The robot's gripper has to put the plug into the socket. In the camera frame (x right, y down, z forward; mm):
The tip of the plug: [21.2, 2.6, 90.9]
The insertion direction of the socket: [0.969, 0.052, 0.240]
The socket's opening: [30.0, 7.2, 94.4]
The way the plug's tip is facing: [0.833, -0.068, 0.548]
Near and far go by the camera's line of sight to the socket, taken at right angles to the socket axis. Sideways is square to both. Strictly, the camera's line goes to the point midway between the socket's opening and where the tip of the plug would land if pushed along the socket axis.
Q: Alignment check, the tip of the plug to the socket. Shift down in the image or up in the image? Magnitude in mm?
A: Down, 4.1 mm

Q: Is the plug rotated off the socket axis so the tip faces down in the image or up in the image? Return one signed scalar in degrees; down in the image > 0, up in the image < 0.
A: -7

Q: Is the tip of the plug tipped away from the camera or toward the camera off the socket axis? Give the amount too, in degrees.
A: Away, 19 degrees

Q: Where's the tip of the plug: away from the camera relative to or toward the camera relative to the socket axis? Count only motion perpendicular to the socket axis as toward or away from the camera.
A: Toward
